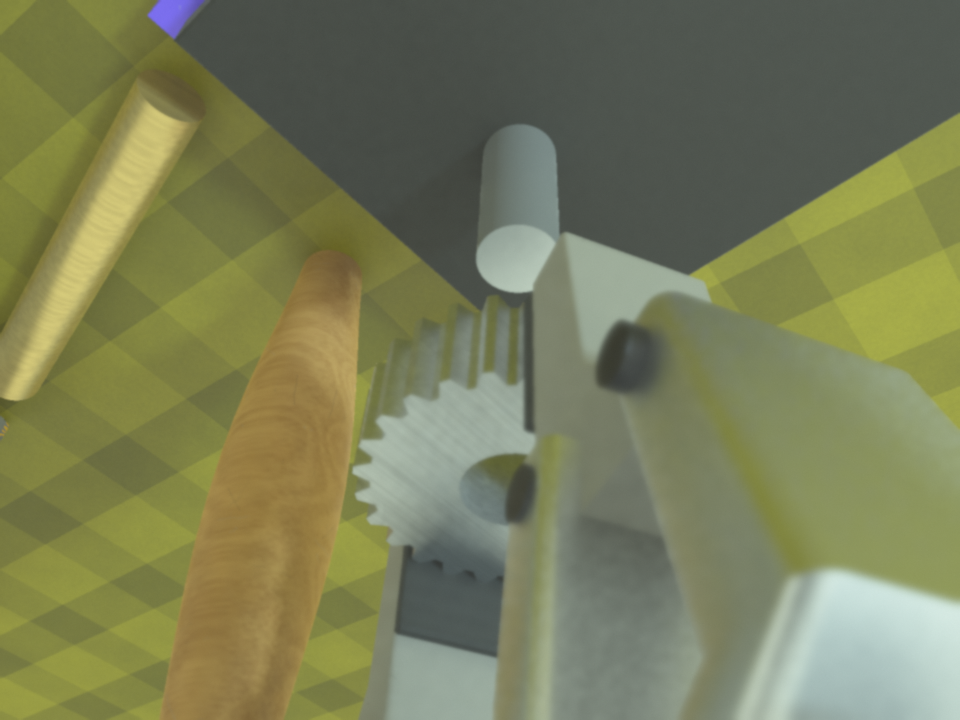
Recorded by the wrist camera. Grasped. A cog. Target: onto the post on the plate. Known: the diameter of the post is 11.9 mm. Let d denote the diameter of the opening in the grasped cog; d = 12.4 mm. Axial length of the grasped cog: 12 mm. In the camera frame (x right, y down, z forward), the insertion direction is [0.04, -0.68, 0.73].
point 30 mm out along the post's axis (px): (516,413)
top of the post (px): (518,259)
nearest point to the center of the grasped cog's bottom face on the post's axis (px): (516,406)
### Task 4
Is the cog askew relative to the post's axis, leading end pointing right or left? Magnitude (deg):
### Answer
right, 0.7 degrees
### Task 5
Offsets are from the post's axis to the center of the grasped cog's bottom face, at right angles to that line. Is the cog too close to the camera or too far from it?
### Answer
Too far
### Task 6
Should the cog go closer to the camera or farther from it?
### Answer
Closer
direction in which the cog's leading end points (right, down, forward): [0.05, -0.67, 0.74]
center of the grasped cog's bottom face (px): (517,412)
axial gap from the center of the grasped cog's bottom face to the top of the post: 29 mm
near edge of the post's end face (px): (518,224)
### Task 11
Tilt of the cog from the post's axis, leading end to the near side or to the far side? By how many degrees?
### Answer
far side, 0.9 degrees
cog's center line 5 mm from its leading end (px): (516,443)
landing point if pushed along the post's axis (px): (519,265)
